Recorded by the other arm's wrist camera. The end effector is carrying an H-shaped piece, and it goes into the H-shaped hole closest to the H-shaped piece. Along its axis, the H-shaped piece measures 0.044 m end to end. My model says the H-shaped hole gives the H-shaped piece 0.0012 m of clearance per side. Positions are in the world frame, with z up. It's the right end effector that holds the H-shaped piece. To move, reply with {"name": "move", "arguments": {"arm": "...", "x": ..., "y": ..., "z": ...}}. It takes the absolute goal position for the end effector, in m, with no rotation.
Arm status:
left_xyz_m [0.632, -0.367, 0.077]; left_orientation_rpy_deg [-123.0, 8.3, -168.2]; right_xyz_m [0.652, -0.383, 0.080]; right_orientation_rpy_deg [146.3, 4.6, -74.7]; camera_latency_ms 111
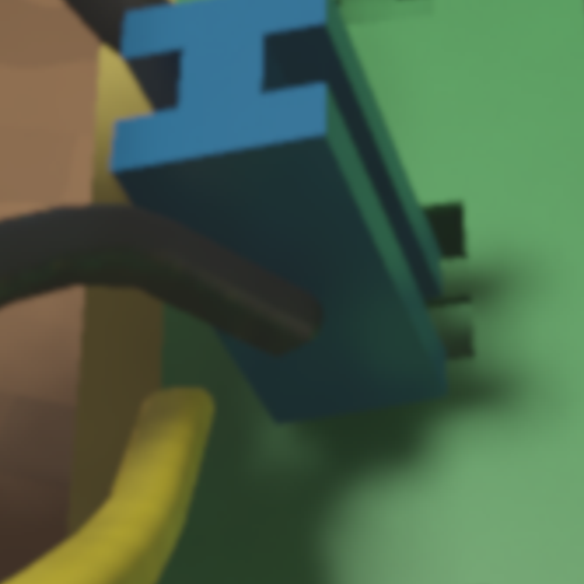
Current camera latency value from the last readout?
111 ms
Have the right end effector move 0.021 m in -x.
{"name": "move", "arguments": {"arm": "right", "x": 0.631, "y": -0.383, "z": 0.080}}
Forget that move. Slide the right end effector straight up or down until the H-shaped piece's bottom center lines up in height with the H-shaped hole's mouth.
{"name": "move", "arguments": {"arm": "right", "x": 0.652, "y": -0.383, "z": 0.077}}
